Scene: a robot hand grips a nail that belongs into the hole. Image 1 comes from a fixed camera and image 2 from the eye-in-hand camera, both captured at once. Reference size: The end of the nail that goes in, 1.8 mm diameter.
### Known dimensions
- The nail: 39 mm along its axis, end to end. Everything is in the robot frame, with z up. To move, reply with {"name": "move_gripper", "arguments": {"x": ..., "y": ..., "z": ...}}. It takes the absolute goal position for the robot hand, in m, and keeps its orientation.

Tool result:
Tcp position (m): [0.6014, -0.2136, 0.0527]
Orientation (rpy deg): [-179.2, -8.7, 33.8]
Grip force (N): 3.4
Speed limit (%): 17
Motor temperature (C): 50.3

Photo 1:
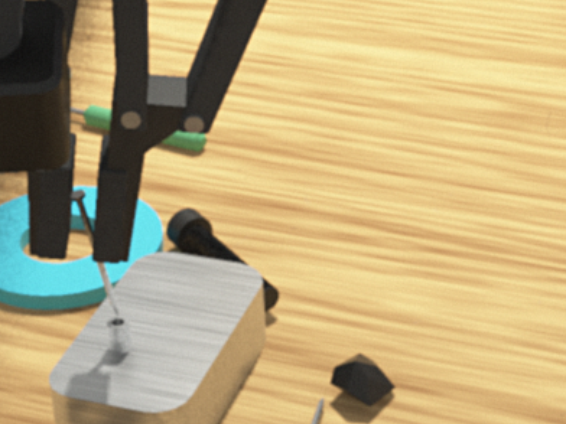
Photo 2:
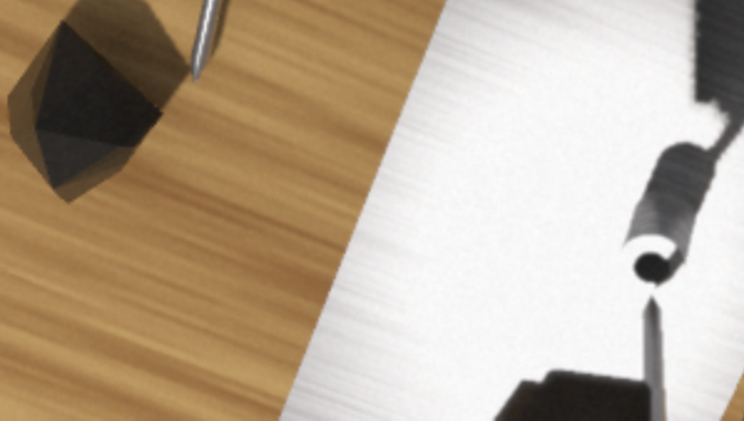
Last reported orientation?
[-179.2, -8.7, 33.8]

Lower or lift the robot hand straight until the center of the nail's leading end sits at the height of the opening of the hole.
{"name": "move_gripper", "arguments": {"x": 0.6014, "y": -0.2136, "z": 0.0525}}

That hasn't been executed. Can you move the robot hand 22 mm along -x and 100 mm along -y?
{"name": "move_gripper", "arguments": {"x": 0.5794, "y": -0.3136, "z": 0.0527}}
